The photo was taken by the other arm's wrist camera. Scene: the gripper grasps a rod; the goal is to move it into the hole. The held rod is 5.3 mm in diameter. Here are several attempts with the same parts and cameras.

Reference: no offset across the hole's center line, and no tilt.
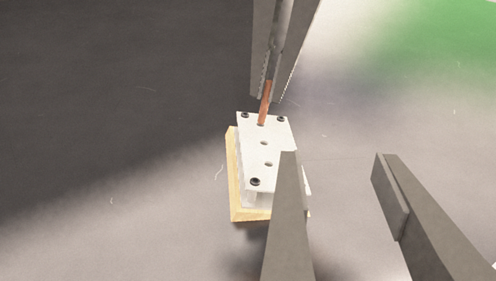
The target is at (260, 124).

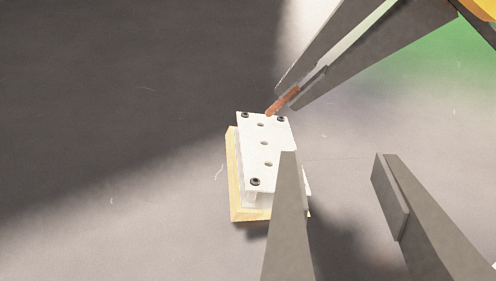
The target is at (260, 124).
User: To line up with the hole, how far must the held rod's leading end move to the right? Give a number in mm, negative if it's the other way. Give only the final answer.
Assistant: -2.7
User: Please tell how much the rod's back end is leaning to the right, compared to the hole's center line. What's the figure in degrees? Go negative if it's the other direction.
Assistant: 28

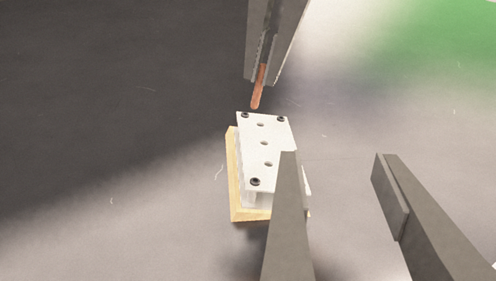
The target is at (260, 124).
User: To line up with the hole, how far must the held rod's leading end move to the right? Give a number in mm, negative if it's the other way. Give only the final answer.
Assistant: 6.9
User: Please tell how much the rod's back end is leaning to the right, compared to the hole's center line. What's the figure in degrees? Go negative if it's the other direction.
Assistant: 2

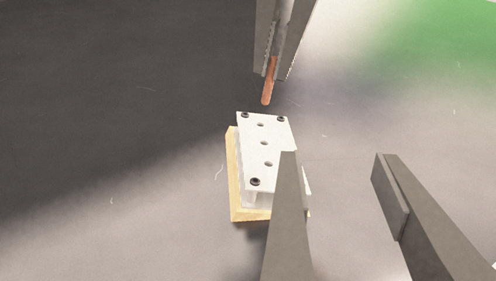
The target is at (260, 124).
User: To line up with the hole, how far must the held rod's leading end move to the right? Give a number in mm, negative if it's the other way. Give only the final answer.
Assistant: 0.2
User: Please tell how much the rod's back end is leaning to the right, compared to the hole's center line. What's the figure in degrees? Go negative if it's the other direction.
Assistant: 0
